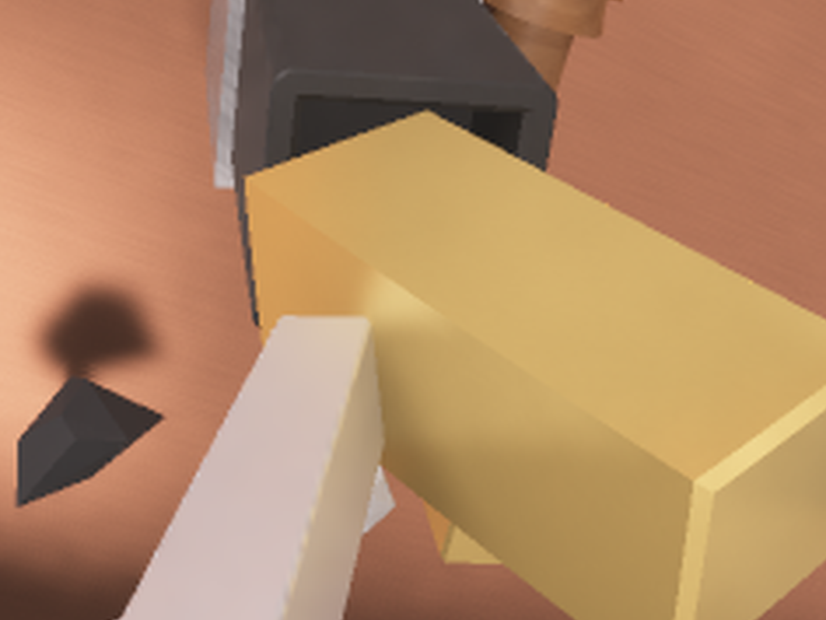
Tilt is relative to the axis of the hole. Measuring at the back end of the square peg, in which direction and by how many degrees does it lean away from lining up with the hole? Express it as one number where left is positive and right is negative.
-25.9°

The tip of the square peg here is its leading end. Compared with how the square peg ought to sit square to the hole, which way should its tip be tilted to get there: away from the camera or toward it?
Away from the camera

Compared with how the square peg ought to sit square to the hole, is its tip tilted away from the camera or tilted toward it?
Toward it

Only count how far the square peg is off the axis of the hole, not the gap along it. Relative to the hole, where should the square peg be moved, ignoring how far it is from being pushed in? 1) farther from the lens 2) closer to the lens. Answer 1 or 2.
1

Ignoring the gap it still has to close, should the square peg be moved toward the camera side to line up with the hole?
No

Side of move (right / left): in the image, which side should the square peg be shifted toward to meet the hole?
Right

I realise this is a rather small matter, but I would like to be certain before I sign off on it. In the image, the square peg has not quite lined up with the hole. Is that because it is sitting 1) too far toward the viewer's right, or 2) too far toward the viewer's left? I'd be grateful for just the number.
2

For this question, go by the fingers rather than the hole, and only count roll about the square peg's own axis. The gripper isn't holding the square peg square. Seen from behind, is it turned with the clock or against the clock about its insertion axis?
It's turned with the clock.

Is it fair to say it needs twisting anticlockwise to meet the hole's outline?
No

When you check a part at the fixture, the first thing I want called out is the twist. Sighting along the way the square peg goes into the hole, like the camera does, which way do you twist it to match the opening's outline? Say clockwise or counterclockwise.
clockwise
